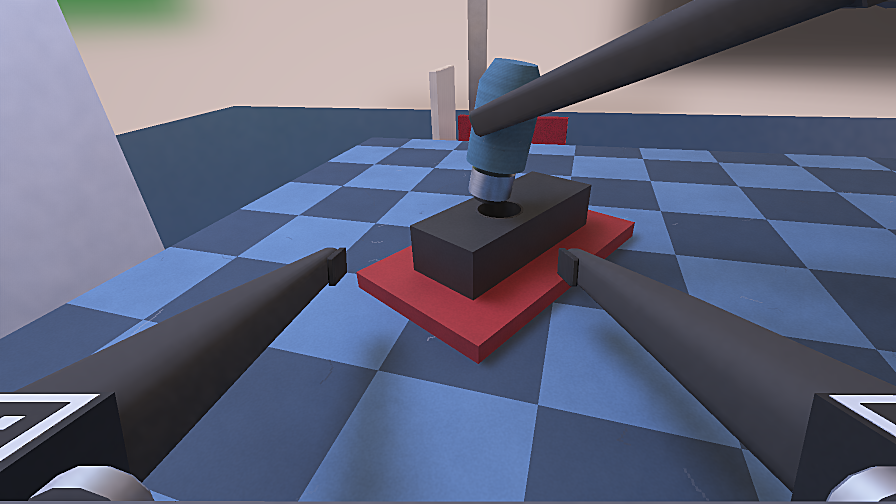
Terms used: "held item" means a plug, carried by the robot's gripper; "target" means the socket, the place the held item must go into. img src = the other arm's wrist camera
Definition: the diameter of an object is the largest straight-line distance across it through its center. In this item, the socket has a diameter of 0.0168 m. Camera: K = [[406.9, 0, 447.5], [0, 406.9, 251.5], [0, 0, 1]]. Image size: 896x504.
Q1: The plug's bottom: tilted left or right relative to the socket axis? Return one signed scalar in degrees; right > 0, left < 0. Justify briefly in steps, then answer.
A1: Bottom at x=488, y=198
30 mm back along its center line: x=504, y=118
If it were straight, that would be at x=489, y=116
The difference has a component of 15.6 px right
At about 2.92 px/mm, that's 15.6 / 2.92 = 5.3 mm
Its back end leans asin(5.3 / 30) = 10° that way, so its bottom points left
Answer: -10
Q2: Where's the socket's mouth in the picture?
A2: x=499, y=208
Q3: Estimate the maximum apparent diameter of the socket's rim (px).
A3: 44 px
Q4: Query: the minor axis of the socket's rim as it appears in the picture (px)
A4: 17 px
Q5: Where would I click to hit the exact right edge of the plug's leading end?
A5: x=502, y=200
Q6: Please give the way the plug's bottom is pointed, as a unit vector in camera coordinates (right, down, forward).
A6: [-0.14, 0.85, 0.51]
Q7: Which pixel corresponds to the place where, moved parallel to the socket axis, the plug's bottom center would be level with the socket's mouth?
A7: x=488, y=209
